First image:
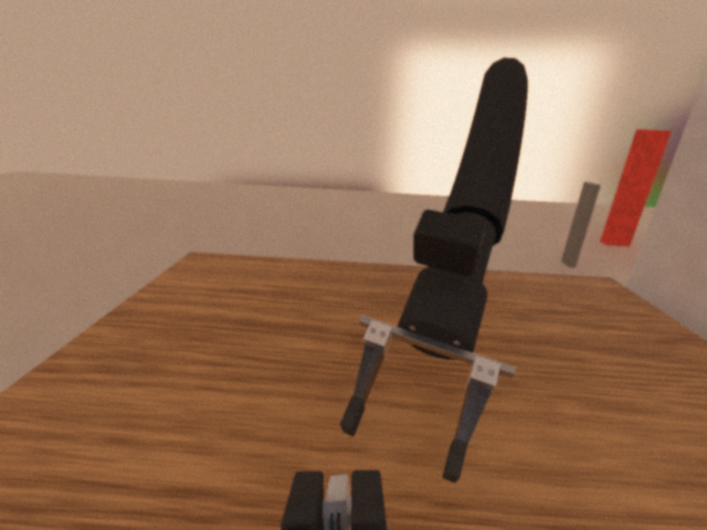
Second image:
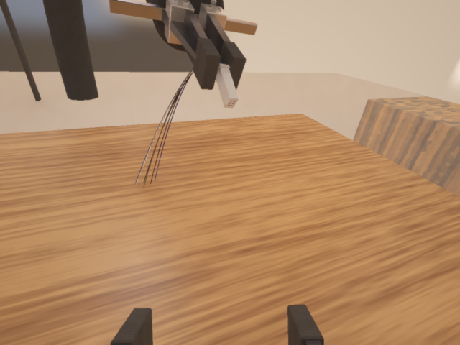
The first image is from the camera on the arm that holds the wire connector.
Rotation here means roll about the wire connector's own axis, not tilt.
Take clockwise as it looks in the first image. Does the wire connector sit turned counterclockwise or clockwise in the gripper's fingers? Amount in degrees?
5° counterclockwise

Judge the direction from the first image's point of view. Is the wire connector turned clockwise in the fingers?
No

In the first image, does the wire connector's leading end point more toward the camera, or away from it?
Away

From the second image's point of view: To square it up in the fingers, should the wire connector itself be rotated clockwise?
No
